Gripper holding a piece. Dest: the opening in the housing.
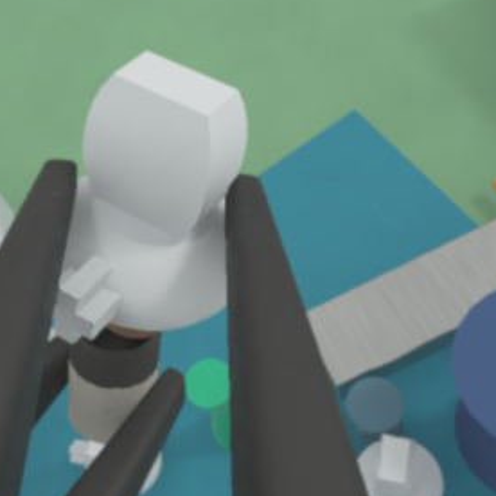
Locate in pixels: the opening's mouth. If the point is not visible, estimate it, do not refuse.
(116, 323)
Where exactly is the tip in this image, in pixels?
(134, 309)
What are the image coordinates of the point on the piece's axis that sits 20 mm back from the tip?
(150, 223)
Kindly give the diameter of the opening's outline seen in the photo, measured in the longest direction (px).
79
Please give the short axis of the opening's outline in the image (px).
54
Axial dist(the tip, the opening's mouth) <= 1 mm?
no
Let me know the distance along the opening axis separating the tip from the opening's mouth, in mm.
9.8
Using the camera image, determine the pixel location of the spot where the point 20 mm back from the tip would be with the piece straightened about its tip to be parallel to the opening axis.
(141, 218)
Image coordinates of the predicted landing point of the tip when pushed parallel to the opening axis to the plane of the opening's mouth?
(131, 349)
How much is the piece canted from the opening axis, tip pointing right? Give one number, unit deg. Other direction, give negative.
-4.2
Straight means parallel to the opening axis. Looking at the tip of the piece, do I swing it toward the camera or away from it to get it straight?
Toward
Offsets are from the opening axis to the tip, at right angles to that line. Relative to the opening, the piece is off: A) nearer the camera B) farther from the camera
A
